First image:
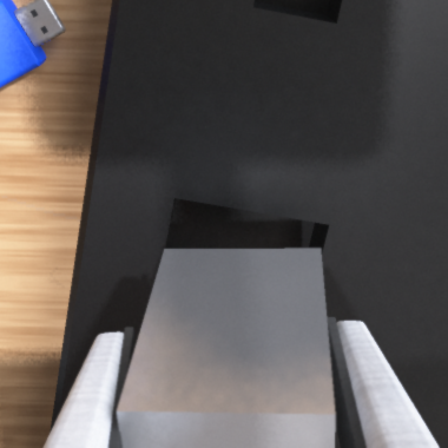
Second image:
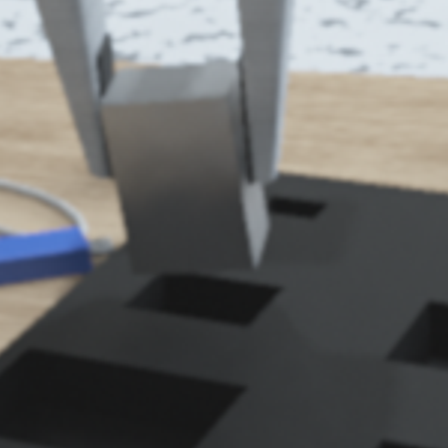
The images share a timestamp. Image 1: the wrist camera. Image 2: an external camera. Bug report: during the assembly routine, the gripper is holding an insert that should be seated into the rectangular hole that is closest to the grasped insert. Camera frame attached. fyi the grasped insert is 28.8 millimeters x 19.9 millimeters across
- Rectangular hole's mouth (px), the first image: (241, 262)
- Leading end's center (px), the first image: (243, 294)
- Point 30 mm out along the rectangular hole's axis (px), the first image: (248, 340)
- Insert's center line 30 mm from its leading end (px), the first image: (234, 404)
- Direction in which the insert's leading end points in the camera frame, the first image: [0.07, -0.40, 0.91]
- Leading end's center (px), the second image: (201, 250)
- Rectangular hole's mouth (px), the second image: (204, 297)
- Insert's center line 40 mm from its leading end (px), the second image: (172, 94)
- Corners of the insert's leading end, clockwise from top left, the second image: (149, 232), (268, 226), (255, 269), (132, 275)
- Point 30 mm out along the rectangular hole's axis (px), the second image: (198, 176)
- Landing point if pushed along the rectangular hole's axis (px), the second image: (203, 298)
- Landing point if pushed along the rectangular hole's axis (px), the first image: (241, 266)
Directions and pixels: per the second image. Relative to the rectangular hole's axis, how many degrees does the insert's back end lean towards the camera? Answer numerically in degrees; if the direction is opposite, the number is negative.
4
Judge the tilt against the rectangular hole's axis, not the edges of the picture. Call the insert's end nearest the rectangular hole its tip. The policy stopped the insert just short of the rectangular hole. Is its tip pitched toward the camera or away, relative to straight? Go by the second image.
Its tip is pitched away from the camera.
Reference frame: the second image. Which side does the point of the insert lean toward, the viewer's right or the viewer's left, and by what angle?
The viewer's right, 7°
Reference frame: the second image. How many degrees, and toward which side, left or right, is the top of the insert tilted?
7 degrees, left
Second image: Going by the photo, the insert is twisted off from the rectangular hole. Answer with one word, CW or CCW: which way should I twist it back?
CW
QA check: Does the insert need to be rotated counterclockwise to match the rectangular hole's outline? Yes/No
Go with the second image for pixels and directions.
No
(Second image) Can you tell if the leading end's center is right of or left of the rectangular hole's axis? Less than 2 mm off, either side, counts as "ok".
ok
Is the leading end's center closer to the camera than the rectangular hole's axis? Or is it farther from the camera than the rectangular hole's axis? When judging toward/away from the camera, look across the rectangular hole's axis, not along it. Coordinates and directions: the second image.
Closer
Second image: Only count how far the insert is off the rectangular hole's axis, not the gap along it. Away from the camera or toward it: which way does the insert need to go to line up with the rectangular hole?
away
